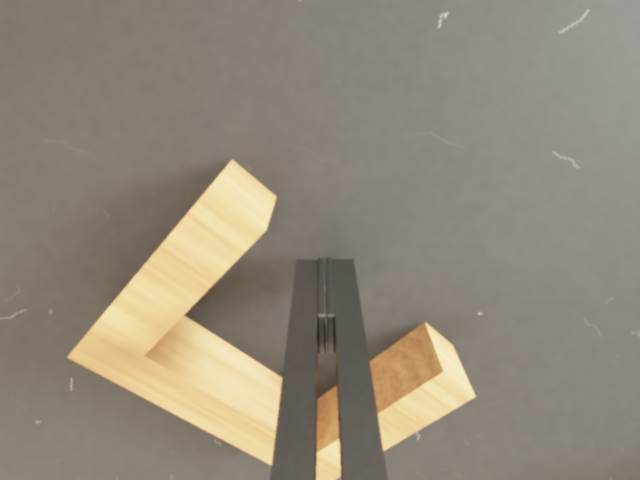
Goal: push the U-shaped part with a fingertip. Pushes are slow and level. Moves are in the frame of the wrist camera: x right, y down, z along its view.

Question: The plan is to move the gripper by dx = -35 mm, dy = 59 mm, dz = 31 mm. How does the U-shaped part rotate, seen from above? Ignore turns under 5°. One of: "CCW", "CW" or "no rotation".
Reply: no rotation

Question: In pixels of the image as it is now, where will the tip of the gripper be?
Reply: [241, 408]

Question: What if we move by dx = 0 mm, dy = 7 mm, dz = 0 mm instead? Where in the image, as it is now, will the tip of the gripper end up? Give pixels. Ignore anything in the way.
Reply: [325, 296]

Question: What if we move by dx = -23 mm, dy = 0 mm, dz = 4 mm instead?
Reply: [257, 273]

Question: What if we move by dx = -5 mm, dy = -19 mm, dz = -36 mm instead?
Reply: [306, 208]
